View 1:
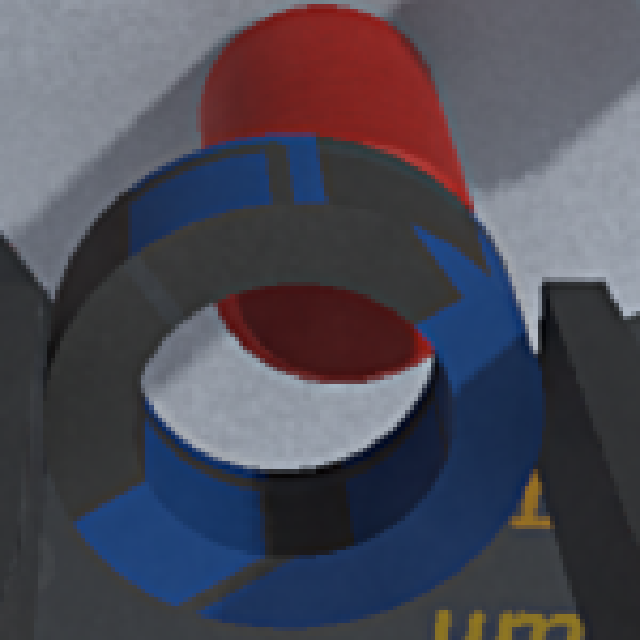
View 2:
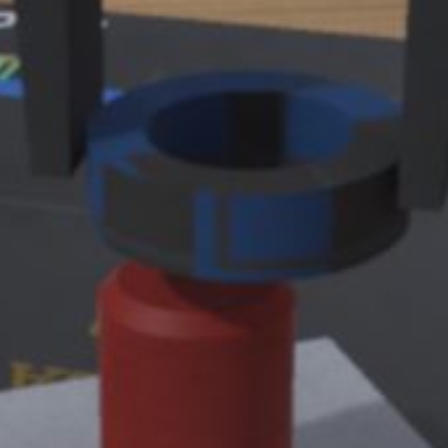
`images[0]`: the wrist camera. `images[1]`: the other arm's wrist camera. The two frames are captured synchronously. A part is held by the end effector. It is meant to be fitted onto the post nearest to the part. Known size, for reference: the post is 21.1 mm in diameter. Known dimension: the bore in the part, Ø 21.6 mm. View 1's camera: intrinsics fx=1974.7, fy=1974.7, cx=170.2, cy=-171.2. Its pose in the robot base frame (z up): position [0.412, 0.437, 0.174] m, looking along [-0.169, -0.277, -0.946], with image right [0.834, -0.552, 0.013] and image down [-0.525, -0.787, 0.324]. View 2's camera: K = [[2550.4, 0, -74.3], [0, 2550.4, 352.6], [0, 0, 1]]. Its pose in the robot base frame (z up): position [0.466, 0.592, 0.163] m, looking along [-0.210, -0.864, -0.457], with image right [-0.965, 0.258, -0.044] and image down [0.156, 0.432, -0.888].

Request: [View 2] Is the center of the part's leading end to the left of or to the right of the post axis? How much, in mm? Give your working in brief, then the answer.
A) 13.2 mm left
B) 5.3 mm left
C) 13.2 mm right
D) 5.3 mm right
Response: Leading end at (248,214), post at (196,277)
Gap along the axis ≈ 7.8 mm
Pushed straight on, it lands at (247,282)
Its miss has a component of 50.3 px to the right
Scale that way ≈ 9.5 px/mm
Offset = 50.3 / 9.5 = 5.3 mm
So: D
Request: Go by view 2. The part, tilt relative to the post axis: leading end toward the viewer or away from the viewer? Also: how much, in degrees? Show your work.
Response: Leading end at (248,214)
10 mm back along its center line: (249,125)
If it were straight, that would be at (249,125)
The difference has a component of 0.0 px toward the viewer
At about 3.71 px/mm, that's 0.0 / 3.71 = 0.0 mm
Its back end leans asin(0.0 / 10) = 0° that way
So: 0°
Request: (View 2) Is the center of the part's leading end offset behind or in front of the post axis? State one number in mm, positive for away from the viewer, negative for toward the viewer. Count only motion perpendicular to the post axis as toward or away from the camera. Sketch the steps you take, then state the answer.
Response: View 2: leading end at (248,214), post at (196,277)
View 1: leading end at (283,342), post at (348,280)
Let g be the gap along the axis, d the offset away from view 2's camera, and s the offset to the right in view 2
s ≈ 5.3 mm
In view 2 it looks 6.6 mm out along the axis: 0.9 g + 0.43 d = 6.6
In view 1 it looks 3.5 mm out along the axis: 0.53 g + 0.85 d + 0.03 s = 3.5
Solving: g = 7.8 mm, d = -0.9 mm
So: -0.9
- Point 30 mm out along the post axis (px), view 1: (397,548)
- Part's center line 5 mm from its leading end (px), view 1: (288,383)
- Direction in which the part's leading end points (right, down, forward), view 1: [-0.01, -0.32, 0.95]
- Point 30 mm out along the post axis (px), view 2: (198,9)
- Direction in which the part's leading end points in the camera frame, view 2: [0.04, 0.89, 0.46]
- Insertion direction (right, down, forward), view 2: [0.04, 0.89, 0.46]
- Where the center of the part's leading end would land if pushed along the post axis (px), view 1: (276,282)
